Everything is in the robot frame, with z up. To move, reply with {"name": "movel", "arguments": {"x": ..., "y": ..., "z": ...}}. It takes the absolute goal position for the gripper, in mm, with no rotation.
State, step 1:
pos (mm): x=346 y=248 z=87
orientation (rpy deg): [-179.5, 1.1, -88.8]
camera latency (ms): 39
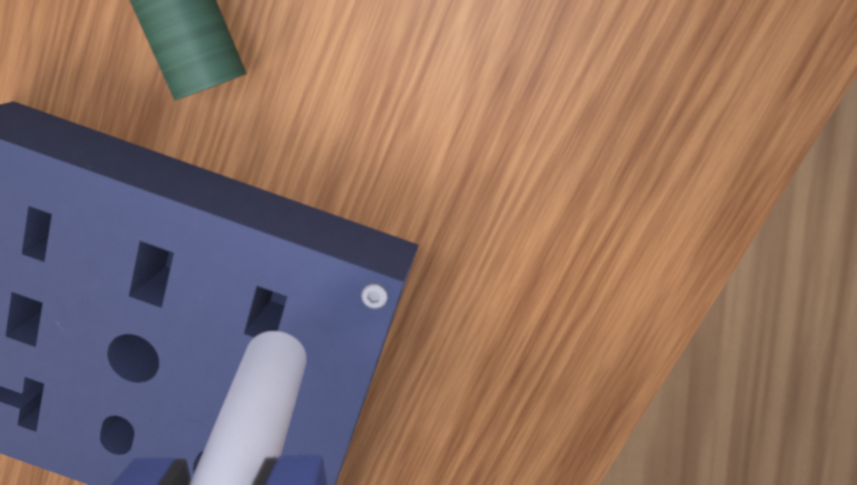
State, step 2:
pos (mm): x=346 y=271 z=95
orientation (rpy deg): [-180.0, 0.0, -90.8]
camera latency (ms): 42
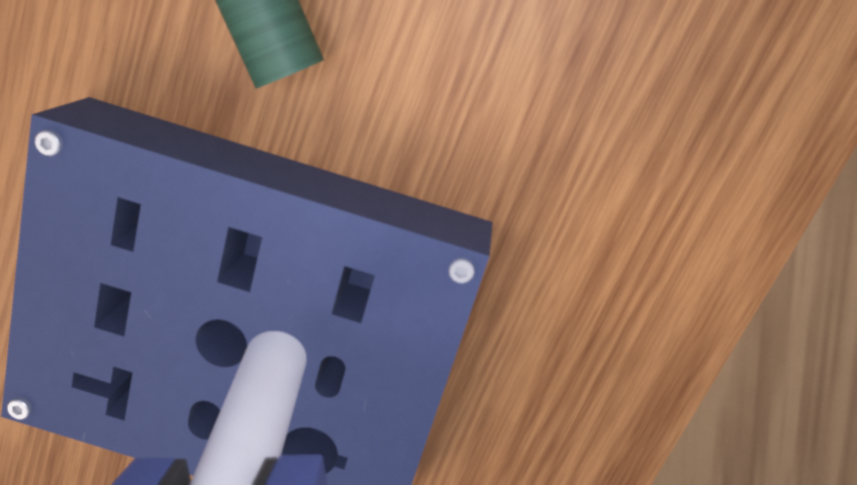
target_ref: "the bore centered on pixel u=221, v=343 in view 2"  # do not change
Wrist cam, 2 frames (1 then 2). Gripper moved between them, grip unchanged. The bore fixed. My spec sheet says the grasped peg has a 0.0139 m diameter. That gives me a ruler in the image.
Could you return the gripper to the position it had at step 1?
{"name": "movel", "arguments": {"x": 346, "y": 248, "z": 87}}

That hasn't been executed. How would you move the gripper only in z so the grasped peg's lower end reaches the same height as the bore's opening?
{"name": "movel", "arguments": {"x": 346, "y": 271, "z": 73}}
